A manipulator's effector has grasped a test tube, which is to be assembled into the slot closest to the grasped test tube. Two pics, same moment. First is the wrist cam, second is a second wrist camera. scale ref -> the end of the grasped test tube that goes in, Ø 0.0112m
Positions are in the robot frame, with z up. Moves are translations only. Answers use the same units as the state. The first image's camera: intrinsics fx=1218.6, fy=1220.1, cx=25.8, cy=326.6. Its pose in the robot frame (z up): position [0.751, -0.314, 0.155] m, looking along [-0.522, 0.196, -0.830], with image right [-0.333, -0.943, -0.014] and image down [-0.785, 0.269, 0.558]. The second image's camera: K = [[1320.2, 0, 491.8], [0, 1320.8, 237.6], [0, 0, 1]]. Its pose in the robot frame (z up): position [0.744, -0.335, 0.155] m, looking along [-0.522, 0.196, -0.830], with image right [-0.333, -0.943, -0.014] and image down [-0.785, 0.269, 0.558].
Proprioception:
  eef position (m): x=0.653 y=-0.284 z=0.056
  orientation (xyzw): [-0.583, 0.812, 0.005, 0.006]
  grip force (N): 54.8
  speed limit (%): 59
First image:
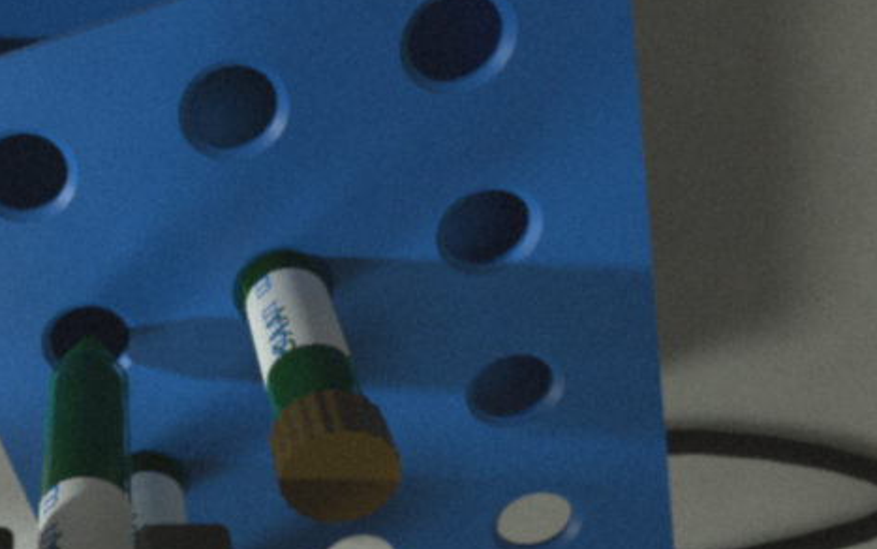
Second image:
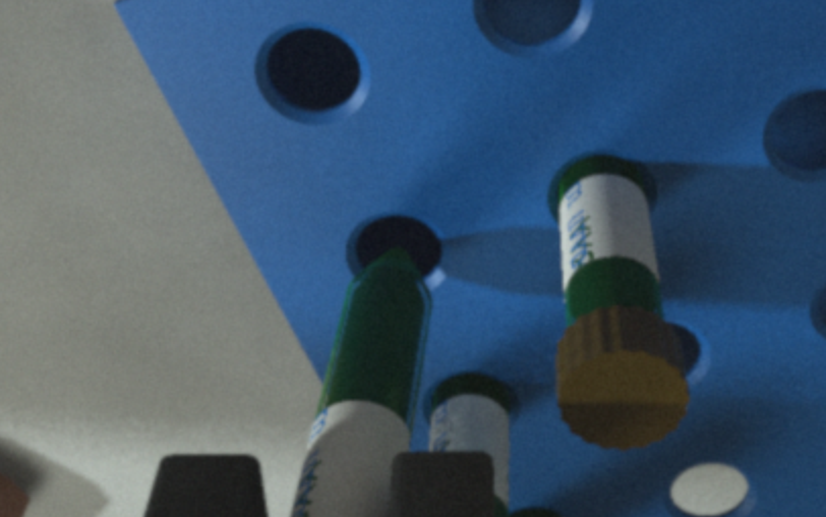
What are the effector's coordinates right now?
x=0.653 y=-0.284 z=0.056
